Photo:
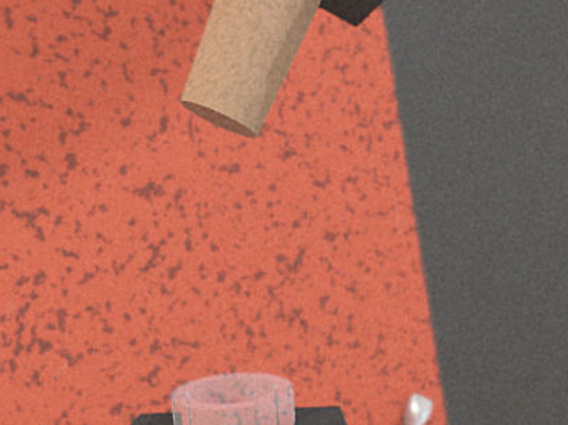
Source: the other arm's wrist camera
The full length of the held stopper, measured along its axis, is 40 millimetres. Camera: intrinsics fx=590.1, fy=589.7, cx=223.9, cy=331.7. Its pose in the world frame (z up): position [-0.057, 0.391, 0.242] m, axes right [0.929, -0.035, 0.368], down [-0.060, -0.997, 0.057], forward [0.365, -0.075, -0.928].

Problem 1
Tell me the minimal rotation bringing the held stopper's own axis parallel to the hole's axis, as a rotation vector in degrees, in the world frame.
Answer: [-10, -3, 27]

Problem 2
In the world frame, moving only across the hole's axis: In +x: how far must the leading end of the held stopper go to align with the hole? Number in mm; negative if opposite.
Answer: -1.5

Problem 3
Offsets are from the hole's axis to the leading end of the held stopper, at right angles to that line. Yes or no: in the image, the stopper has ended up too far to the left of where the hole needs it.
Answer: No

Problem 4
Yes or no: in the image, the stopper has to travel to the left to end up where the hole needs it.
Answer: Yes

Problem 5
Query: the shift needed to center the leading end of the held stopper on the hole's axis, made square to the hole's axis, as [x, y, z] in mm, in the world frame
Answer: [-1.5, 0.0, -1.6]

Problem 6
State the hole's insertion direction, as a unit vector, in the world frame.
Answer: [0.09, -0.99, -0.09]

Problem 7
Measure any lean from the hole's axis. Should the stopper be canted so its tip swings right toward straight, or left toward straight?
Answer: Right

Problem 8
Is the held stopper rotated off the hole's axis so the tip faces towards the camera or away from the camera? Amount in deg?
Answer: 1° towards

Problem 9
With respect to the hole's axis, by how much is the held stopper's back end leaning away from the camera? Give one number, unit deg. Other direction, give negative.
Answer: 1
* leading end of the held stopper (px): (218,120)
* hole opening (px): (231,389)
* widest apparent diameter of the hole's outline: 89 px
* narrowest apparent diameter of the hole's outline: 26 px
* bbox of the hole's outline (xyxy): [186, 377, 275, 403]
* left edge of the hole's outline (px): (187,393)
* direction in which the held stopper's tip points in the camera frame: [-0.39, 0.90, 0.16]
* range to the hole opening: 10.8 cm
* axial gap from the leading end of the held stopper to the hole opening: 46.8 mm
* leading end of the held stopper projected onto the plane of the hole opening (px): (242,389)
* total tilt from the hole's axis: 28°
